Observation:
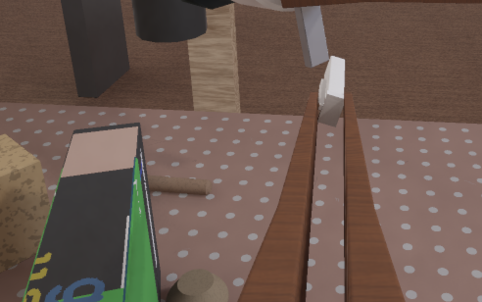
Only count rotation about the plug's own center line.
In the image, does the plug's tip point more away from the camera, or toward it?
Away
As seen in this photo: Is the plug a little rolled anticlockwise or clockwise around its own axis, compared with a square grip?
Clockwise
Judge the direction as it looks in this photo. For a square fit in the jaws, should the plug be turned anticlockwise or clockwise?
Anticlockwise
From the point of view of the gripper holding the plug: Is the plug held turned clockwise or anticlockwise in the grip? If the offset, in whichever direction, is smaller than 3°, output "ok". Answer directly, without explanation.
Clockwise
